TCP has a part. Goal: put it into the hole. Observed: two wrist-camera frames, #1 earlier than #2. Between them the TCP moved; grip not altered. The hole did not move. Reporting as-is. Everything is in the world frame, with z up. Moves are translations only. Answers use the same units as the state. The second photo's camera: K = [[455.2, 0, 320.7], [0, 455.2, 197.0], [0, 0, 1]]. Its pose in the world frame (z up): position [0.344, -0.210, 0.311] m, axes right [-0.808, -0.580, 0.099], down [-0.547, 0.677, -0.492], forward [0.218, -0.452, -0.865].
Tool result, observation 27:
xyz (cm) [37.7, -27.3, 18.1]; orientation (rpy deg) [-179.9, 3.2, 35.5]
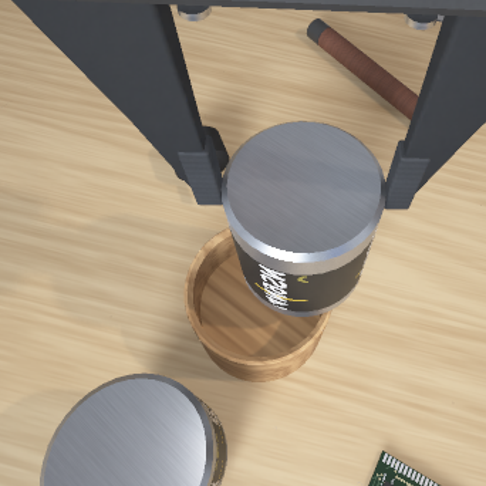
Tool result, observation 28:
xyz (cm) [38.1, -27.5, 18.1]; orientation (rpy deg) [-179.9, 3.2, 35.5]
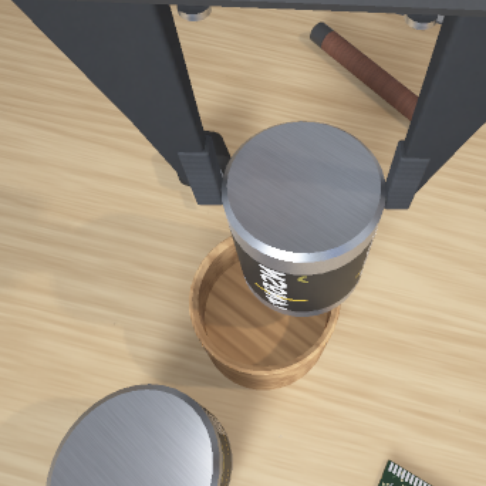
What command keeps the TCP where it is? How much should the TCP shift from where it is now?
[0.0, 0.0, 0.0]
